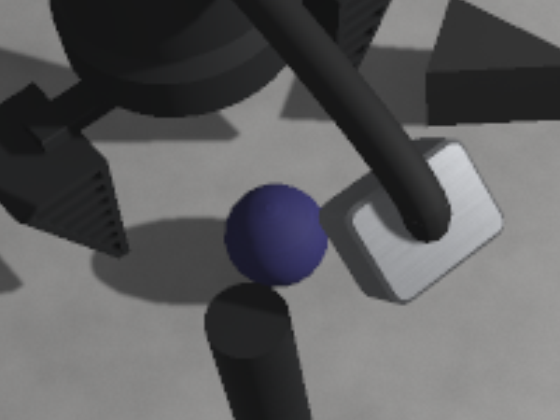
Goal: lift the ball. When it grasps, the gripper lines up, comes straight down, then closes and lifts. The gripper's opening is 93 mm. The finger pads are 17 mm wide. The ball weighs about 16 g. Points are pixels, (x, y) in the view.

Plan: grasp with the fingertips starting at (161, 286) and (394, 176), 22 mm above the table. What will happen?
It's held firmly, and lifts cleanly.
